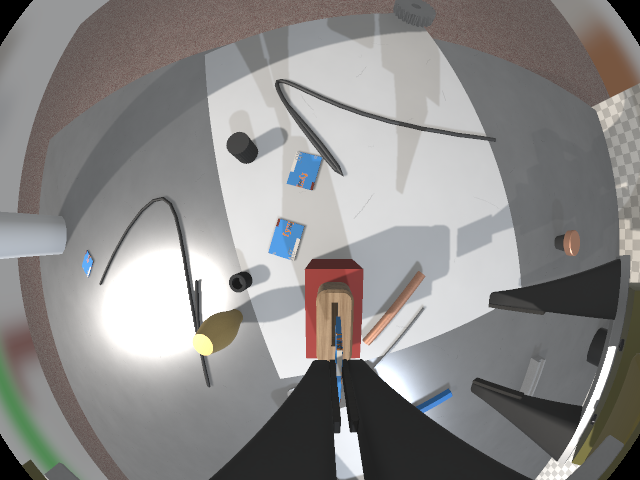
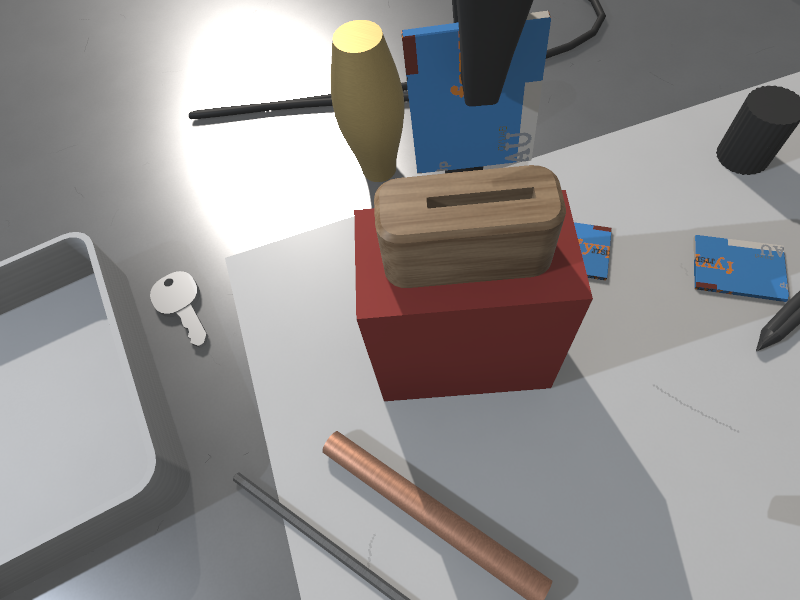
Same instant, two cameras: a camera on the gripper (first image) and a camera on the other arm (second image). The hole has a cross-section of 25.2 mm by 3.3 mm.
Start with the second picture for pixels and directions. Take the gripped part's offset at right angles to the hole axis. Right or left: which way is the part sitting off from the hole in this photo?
left
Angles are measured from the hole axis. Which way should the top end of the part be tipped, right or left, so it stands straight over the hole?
It should be tipped right.
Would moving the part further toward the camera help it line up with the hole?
No
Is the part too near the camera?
Yes
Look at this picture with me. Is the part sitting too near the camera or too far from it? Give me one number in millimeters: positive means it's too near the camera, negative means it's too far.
+1.5 mm
